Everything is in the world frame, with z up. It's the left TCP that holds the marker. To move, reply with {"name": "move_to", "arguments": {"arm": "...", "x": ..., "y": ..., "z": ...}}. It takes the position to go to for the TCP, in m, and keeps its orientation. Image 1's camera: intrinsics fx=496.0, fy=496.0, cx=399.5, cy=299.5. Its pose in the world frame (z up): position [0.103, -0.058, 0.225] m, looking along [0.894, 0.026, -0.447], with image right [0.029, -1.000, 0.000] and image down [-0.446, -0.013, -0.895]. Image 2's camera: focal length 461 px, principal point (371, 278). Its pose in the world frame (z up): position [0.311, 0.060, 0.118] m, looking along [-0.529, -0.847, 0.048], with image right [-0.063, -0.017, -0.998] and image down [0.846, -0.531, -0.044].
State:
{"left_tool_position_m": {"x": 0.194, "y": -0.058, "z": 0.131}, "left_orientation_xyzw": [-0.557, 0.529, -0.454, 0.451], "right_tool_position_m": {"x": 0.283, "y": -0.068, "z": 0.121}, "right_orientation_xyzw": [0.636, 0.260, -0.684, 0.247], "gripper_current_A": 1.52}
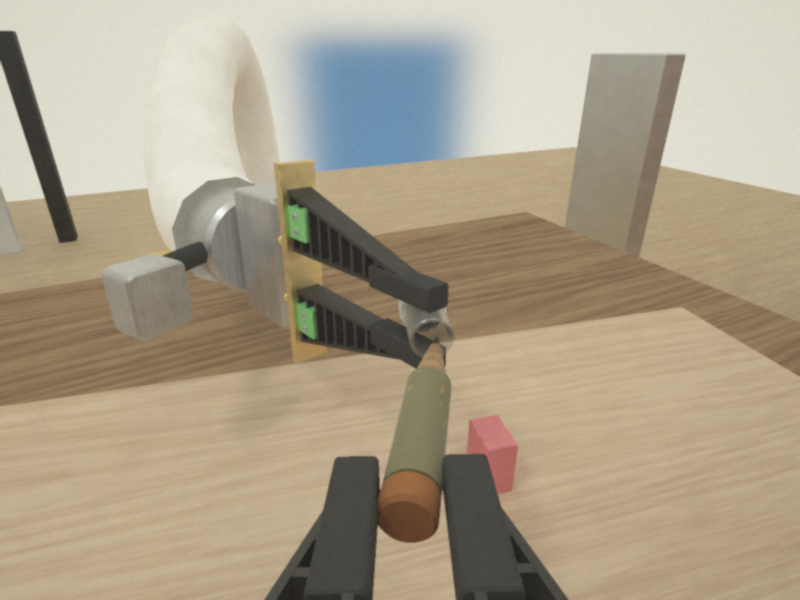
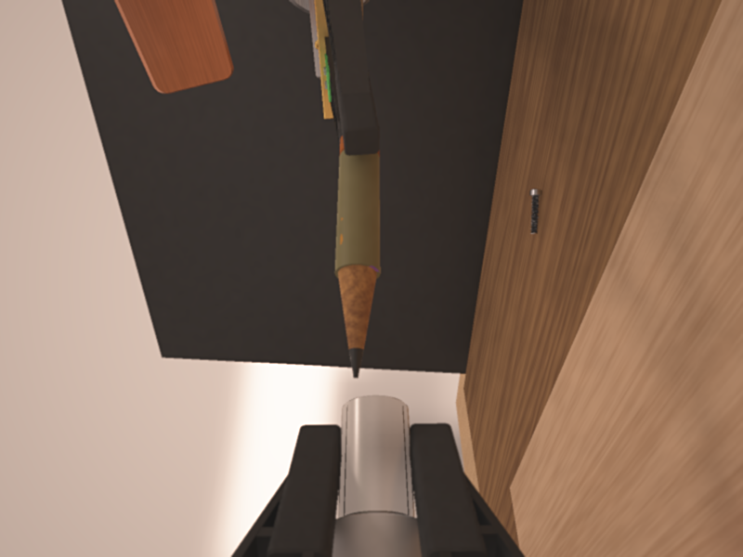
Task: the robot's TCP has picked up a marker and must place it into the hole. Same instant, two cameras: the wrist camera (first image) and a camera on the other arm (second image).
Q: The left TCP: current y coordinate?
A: -0.058 m
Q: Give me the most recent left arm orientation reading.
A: [-0.557, 0.529, -0.454, 0.451]
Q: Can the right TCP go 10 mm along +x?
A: {"name": "move_to", "arguments": {"arm": "right", "x": 0.293, "y": -0.068, "z": 0.121}}
